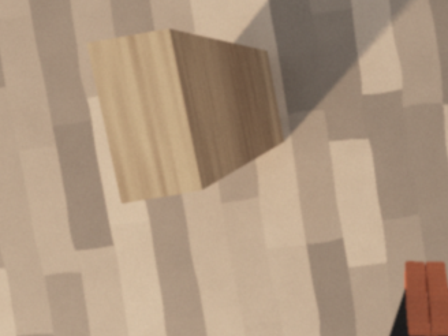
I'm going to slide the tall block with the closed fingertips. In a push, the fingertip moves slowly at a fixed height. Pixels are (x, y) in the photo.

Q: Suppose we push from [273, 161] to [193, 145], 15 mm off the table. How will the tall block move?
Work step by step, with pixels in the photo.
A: In the photo, it goes mostly left.
The center of mass is at [214, 106]. Projected to the push's height, it's at [244, 101].
The push's line passes below the center of mass.
Pushing left, below the center of mass, turns it clockwise.
Answer: It slides, and turns clockwise by about 20° (seen from above).
